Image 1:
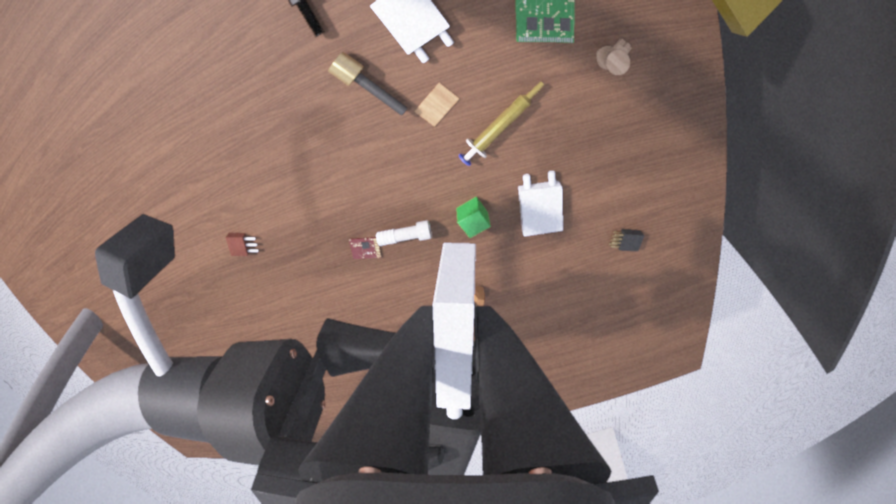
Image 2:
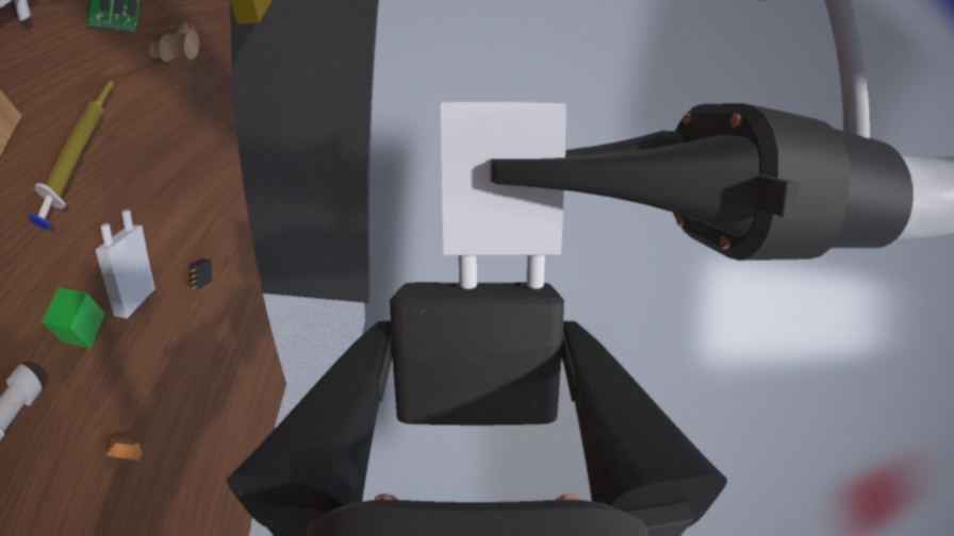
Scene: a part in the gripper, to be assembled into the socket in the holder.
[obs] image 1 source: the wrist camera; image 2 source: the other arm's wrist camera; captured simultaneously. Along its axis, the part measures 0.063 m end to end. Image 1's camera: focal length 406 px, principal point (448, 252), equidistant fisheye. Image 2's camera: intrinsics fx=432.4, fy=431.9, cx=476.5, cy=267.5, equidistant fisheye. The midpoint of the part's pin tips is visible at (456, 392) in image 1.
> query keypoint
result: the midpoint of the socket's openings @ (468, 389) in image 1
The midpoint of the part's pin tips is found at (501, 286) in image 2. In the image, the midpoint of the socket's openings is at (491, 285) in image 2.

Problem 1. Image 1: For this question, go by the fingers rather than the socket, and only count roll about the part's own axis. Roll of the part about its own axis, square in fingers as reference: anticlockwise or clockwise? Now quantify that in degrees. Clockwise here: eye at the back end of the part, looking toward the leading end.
3° clockwise
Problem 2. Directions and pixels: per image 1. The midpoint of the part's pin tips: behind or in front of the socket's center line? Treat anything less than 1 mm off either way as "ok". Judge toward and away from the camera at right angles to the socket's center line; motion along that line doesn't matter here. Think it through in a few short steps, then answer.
Image 1: leading end at (456, 392), socket at (468, 389)
Image 2: leading end at (501, 286), socket at (491, 285)
Let g be the gap along the axis, d the offset away from image 1's camera, and s the offset to the right in image 1
s ≈ -4.7 mm
In image 1 it looks -2.7 mm out along the axis: 0.67 g + 0.75 d + 0.01 s = -2.7
In image 2 it looks -0.4 mm out along the axis: 0.98 g + 0.02 d + 0.19 s = -0.4
Solving: g = 0.6 mm, d = -4.1 mm
=> in front
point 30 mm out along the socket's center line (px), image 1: (482, 341)
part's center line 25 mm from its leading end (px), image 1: (456, 351)
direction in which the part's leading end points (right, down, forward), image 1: [0.01, 0.87, 0.49]
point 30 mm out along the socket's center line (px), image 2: (491, 203)
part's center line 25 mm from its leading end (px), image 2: (502, 217)
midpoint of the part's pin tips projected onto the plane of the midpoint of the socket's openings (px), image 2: (501, 288)
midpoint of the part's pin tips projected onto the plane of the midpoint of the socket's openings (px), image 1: (456, 393)
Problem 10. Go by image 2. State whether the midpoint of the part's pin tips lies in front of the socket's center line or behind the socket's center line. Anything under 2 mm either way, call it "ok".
in front
